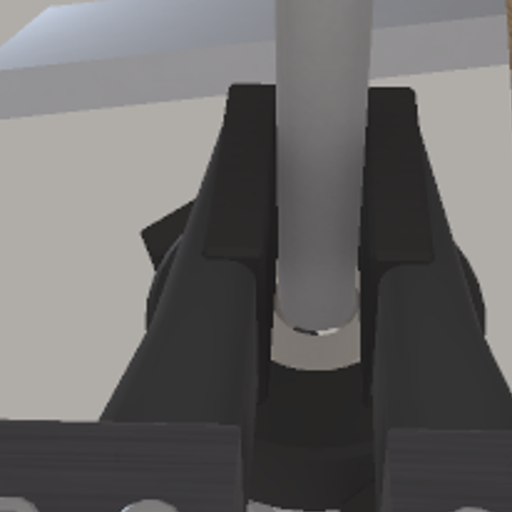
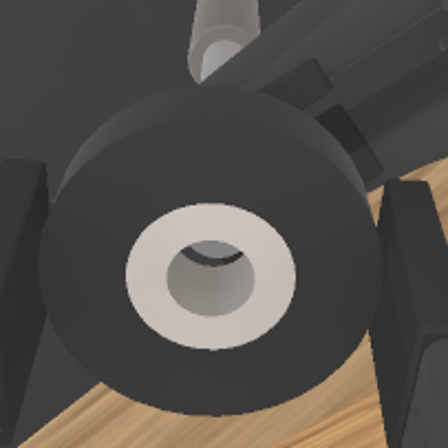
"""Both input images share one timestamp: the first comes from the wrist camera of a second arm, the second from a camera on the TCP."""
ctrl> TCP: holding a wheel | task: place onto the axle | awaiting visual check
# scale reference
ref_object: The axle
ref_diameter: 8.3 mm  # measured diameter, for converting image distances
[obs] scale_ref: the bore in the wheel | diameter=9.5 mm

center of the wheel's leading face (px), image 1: (316,298)
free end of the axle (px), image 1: (317,299)
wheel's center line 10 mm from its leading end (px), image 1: (315,353)
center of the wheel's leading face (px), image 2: (213,231)
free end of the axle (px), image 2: (217,227)
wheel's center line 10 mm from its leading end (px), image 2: (211,276)
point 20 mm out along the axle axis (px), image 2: (213,324)
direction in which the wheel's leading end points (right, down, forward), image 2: [-0.01, -0.41, 0.91]
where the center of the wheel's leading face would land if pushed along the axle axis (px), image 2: (213,229)
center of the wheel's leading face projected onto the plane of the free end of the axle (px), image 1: (316,295)
